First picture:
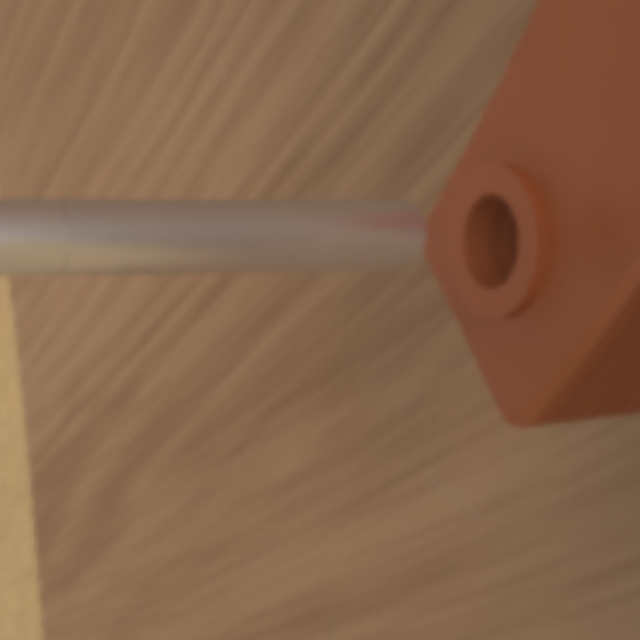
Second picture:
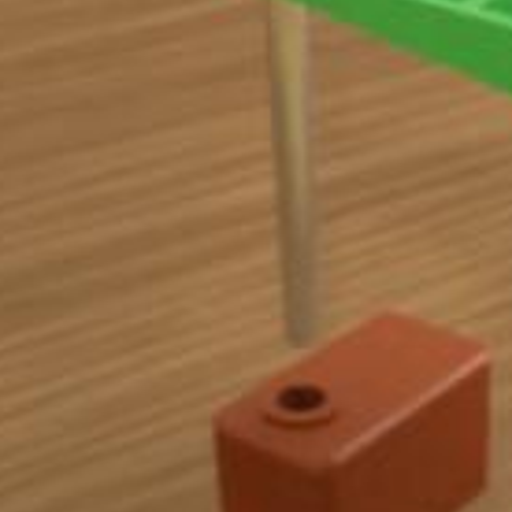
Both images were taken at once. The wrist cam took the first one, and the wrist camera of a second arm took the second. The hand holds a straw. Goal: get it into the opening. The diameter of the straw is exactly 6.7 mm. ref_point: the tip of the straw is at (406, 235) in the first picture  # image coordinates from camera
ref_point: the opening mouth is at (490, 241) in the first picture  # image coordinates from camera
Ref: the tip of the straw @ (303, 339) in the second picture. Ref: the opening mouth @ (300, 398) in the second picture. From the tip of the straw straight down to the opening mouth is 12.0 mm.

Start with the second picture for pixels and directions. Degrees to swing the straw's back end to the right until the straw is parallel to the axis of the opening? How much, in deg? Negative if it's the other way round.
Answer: 0

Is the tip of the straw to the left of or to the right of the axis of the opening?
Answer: right

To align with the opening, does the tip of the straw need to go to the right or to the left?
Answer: left

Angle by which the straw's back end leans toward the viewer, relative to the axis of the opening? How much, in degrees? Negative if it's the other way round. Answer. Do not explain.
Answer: 0

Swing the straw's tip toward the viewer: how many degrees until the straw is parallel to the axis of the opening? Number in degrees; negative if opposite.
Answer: 0
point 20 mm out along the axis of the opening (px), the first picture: (333, 243)
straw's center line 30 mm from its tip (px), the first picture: (131, 237)
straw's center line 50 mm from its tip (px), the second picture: (289, 72)
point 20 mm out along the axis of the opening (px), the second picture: (295, 302)
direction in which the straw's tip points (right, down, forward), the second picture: [0.01, 0.85, 0.52]
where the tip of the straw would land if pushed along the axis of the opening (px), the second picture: (306, 395)
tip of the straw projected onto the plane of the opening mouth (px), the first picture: (497, 233)

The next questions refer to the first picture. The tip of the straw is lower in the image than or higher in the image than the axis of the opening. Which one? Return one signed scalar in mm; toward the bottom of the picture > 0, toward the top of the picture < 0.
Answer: -0.8

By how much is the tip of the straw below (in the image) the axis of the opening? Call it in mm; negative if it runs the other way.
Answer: -0.8
